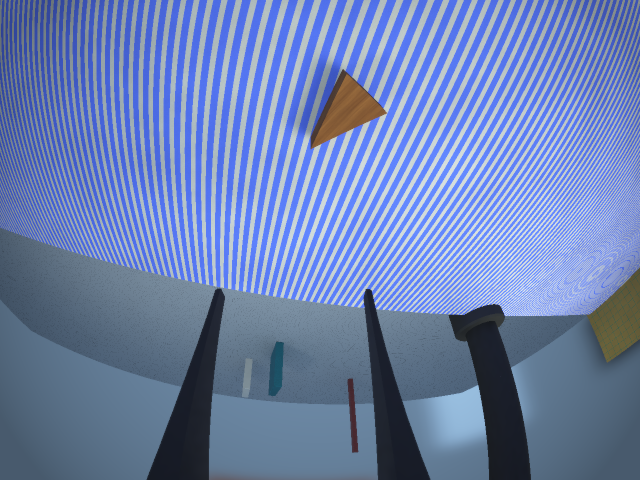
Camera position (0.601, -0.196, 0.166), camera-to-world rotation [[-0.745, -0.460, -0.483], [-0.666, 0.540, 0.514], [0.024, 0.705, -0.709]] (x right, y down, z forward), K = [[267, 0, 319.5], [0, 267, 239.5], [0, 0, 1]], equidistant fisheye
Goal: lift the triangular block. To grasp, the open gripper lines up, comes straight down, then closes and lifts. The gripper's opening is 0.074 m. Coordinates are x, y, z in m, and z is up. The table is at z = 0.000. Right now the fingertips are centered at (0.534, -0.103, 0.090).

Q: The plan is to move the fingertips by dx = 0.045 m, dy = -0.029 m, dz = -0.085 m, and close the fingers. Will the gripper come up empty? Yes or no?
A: Yes
